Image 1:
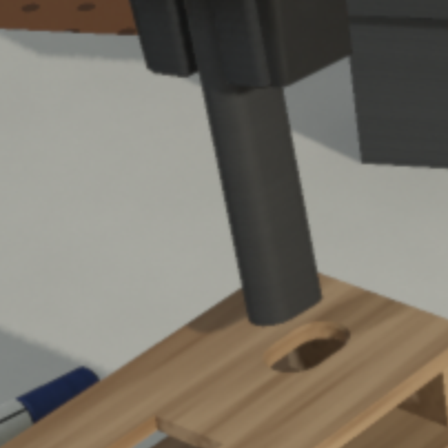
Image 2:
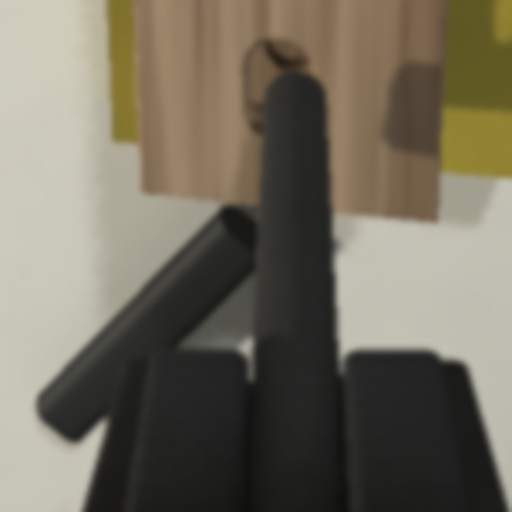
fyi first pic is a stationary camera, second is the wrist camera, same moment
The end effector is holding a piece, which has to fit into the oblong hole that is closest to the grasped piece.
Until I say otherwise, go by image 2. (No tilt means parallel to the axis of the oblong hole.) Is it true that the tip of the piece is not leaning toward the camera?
No
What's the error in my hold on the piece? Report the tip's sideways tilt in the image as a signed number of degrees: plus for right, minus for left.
-9°
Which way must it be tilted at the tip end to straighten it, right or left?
right
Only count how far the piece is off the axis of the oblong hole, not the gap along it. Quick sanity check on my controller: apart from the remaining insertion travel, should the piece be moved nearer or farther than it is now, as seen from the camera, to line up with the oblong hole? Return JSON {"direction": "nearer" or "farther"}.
{"direction": "farther"}
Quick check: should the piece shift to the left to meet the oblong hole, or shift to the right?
It should shift to the left.
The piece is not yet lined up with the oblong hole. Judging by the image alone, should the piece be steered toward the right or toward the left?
Toward the left
